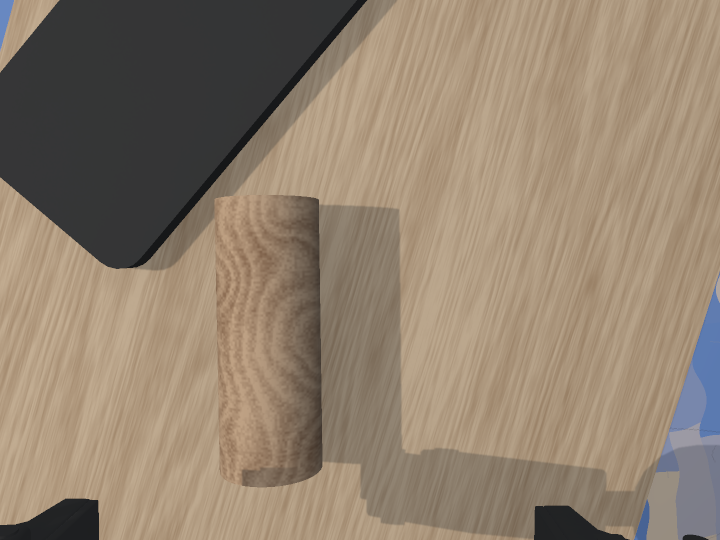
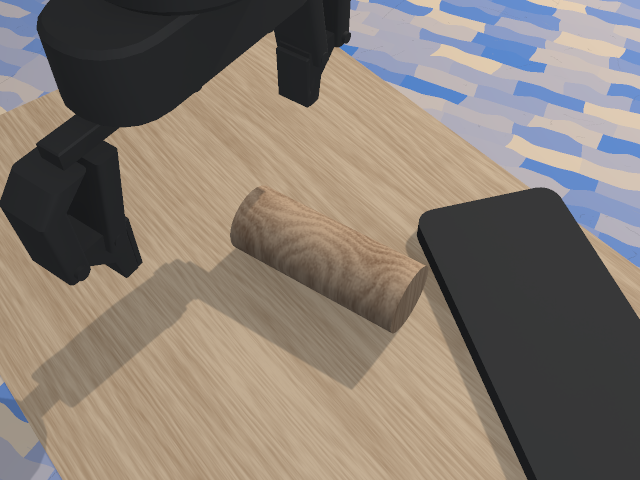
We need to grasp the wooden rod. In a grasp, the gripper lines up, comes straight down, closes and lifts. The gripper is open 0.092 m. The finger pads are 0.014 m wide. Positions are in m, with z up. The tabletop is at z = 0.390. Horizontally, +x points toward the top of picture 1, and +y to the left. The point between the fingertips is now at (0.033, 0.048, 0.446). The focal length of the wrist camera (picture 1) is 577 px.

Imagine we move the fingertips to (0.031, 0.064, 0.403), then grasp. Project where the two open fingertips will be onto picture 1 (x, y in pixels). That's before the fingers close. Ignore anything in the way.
(111, 466) and (431, 470)

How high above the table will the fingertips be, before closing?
0.013 m

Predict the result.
It's held firmly, and lifts cleanly.
